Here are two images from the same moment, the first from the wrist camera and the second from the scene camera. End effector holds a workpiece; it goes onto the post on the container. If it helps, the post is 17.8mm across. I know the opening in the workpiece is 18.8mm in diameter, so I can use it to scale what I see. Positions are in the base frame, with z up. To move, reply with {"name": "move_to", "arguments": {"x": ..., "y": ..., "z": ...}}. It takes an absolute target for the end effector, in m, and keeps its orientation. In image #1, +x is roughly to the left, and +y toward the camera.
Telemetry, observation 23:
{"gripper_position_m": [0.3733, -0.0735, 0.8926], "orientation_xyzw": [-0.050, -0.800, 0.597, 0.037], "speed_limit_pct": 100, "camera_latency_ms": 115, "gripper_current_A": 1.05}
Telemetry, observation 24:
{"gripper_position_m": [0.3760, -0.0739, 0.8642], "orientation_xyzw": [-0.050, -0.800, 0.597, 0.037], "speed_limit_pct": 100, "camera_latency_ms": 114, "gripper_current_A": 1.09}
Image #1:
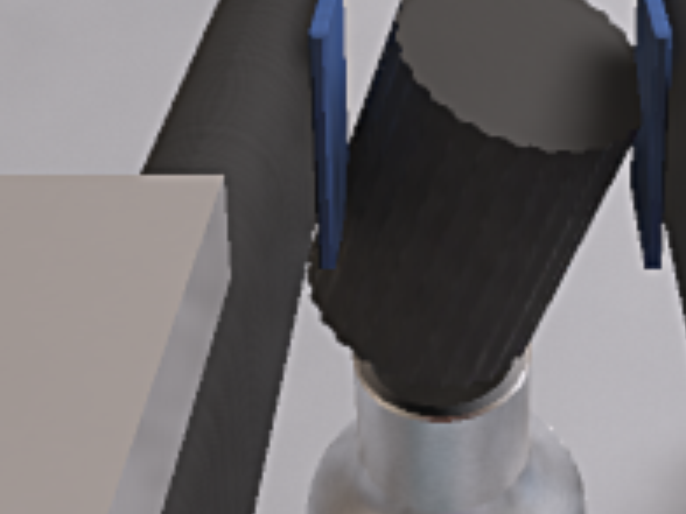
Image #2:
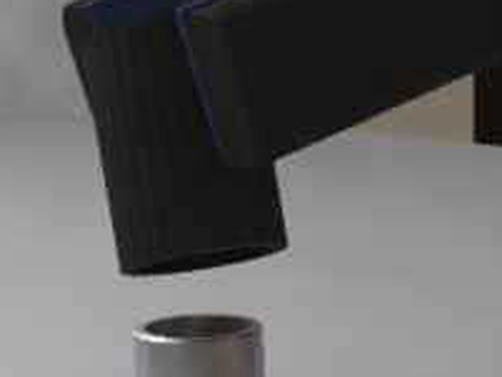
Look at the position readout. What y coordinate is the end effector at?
-0.0739
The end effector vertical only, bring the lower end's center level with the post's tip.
{"name": "move_to", "arguments": {"x": 0.3760, "y": -0.0739, "z": 0.8551}}
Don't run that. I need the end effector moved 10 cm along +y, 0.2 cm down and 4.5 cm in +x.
{"name": "move_to", "arguments": {"x": 0.4210, "y": 0.0261, "z": 0.8622}}
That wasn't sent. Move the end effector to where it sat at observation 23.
{"name": "move_to", "arguments": {"x": 0.3733, "y": -0.0735, "z": 0.8926}}
